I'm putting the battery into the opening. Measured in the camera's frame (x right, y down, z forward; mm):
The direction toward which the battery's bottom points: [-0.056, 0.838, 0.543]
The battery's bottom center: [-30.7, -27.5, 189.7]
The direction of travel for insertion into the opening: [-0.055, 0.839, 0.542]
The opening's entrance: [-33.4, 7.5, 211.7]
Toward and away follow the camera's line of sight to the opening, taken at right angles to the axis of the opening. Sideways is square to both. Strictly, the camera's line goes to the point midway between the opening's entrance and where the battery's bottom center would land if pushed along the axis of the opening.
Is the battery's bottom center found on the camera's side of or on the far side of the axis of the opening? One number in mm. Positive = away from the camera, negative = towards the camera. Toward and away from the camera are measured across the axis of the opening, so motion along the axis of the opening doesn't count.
0.4
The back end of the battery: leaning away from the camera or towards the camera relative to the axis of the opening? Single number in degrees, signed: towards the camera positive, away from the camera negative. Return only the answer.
0
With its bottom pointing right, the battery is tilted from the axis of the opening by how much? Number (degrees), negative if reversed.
0
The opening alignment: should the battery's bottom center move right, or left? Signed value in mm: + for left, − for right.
0.5
